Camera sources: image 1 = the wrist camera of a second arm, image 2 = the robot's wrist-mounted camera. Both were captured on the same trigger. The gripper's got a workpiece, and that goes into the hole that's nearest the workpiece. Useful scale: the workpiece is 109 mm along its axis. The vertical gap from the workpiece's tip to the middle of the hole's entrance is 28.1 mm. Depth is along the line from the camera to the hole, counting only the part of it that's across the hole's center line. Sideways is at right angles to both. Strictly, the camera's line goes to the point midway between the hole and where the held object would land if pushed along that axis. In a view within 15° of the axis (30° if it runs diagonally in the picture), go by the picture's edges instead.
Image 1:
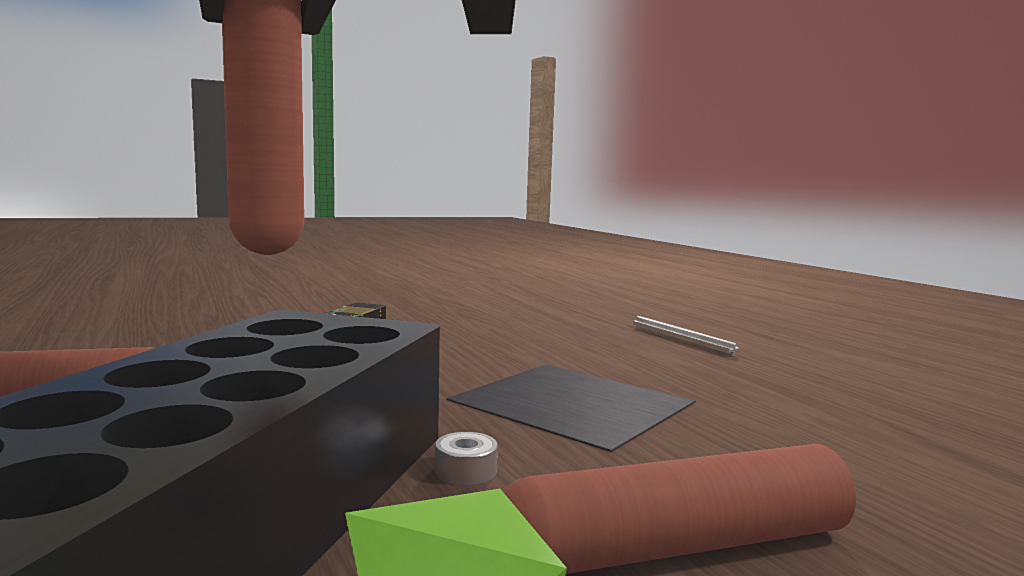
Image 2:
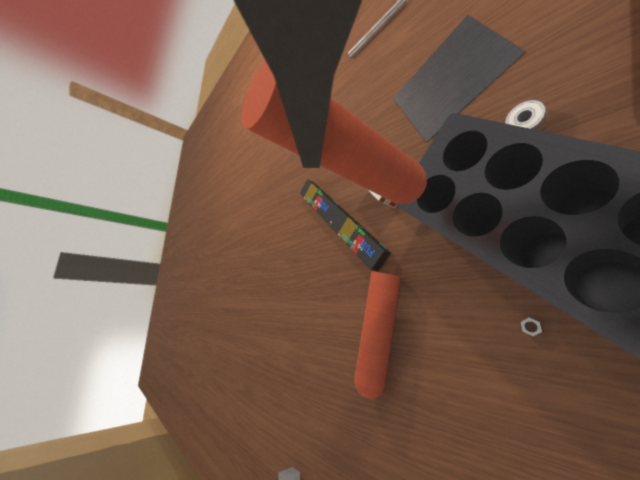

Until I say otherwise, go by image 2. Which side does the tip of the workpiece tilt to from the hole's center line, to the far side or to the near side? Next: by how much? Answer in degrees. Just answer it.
0°
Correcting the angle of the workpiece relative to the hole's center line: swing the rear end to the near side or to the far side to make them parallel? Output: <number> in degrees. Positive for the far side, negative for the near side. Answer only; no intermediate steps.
0
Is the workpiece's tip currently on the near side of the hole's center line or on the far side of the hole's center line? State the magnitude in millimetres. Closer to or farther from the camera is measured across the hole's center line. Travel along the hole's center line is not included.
near side, 3.8 mm
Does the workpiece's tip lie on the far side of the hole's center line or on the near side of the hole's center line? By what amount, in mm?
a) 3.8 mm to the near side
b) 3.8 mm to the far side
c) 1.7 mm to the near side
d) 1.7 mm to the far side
a
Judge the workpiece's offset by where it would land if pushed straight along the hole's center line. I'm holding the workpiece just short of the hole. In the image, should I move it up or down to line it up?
up
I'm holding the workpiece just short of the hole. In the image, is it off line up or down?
down
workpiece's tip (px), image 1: [268, 253]
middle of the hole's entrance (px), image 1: [285, 326]
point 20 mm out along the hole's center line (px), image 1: [284, 275]
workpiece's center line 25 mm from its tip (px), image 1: [266, 186]
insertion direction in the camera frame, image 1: [-0.03, 0.99, 0.17]
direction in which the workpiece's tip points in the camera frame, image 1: [-0.04, 0.98, 0.17]
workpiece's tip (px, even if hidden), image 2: [414, 188]
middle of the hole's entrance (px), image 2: [435, 193]
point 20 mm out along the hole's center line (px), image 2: [420, 184]
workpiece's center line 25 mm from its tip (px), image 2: [391, 174]
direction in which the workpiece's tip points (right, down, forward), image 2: [0.75, 0.19, 0.64]
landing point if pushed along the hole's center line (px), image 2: [435, 201]
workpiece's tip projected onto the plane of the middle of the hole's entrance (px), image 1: [270, 327]
